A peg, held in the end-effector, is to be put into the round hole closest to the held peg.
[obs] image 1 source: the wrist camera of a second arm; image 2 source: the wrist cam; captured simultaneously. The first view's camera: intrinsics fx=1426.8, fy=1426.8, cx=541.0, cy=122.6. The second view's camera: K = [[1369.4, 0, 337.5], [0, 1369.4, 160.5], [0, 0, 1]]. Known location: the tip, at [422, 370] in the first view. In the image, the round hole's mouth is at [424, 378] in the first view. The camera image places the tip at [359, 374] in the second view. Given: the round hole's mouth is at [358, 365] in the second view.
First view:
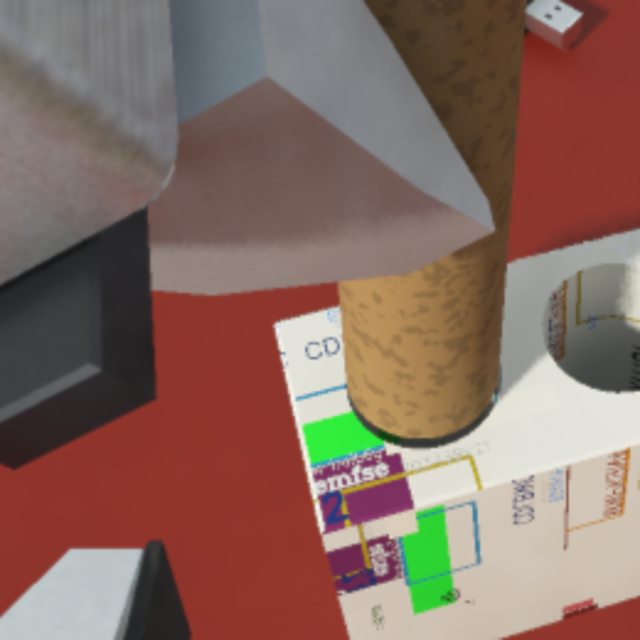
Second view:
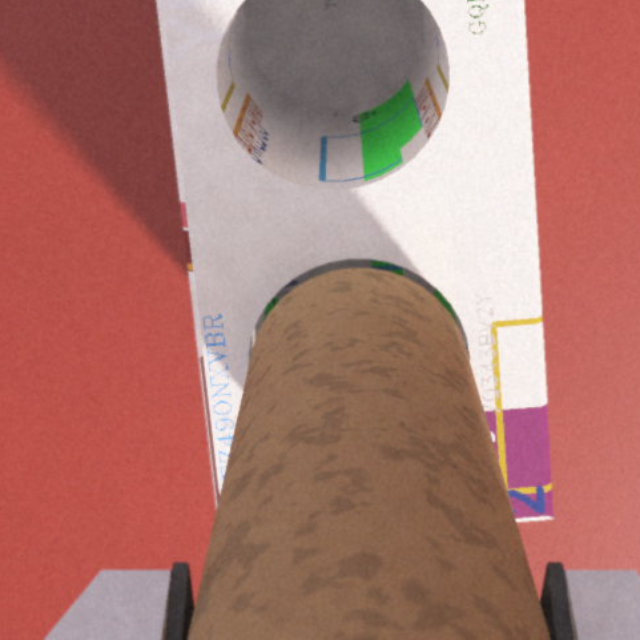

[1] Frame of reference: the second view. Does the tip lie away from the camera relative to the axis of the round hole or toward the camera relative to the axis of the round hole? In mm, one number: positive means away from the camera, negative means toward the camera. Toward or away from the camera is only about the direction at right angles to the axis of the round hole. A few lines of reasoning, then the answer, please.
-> The second view: tip at [359, 374], round hole at [358, 365]
The first view: tip at [422, 370], round hole at [424, 378]
Let g be the gap along the axis, d the offset away from the second view's camera, and s the offset to the right in the second view
s ≈ 0.0 mm
In the second view it looks 1.0 mm out along the axis: 0.37 g + 0.93 d = 1.0
In the first view it looks 1.2 mm out along the axis: 0.5 g - 0.08 d - 0.86 s = 1.2
Solving: g = 2.4 mm, d = 0.1 mm
=> 0.1
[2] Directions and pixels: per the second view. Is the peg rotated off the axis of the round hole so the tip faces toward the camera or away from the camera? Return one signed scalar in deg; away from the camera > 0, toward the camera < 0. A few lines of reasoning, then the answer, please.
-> If it were straight, the peg would be seen about 22° from end-on
It's seen about 18° from end-on
Its tail end leans 22 - 18 = 4° toward the camera, so its tip points away from the camera
=> 4
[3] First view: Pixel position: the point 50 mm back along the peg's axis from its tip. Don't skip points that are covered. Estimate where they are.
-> [422, 161]
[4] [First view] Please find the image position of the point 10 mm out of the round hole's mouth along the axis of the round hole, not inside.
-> [420, 344]
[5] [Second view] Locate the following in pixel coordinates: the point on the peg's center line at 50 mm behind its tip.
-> [366, 602]
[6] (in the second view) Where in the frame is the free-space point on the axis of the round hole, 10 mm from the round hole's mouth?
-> [360, 402]
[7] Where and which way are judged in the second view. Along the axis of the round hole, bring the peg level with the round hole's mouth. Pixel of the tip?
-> [358, 366]
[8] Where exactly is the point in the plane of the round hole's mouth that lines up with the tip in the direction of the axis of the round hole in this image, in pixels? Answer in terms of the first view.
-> [423, 378]
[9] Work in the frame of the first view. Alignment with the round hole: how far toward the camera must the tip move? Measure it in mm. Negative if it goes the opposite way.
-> 0.0
